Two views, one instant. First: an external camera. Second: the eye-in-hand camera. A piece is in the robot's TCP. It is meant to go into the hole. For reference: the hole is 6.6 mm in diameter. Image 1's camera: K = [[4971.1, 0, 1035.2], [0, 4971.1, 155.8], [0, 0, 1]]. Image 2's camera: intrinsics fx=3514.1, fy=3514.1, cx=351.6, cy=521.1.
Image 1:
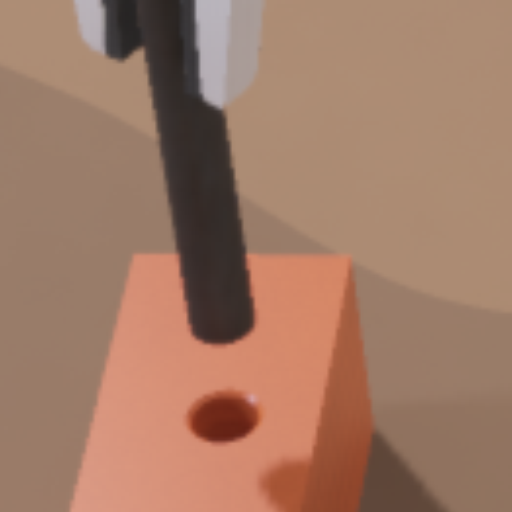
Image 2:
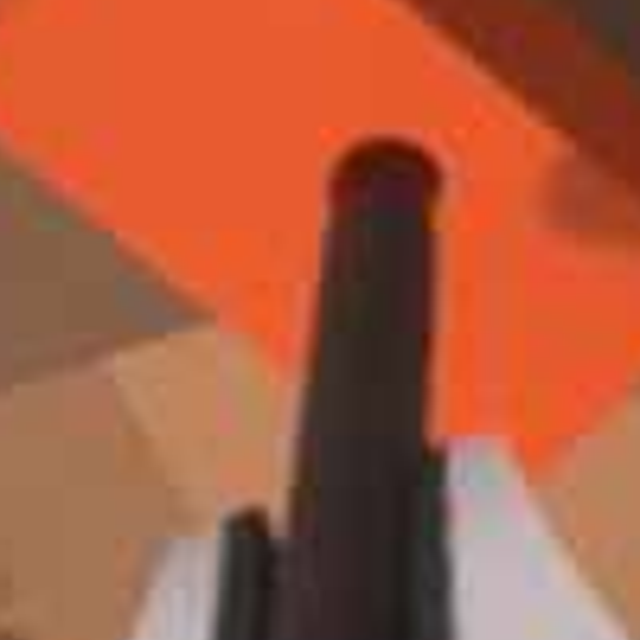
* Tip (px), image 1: [222, 322]
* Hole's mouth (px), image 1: [224, 416]
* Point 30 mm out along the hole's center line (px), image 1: [187, 181]
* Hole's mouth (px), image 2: [389, 193]
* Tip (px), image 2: [380, 244]
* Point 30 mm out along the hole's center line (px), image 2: [370, 406]
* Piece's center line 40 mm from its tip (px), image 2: [350, 575]
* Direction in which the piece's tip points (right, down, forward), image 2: [0.04, -0.44, 0.90]
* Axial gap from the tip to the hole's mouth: 11 mm
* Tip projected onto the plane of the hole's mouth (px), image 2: [387, 171]
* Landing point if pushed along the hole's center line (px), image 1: [236, 409]
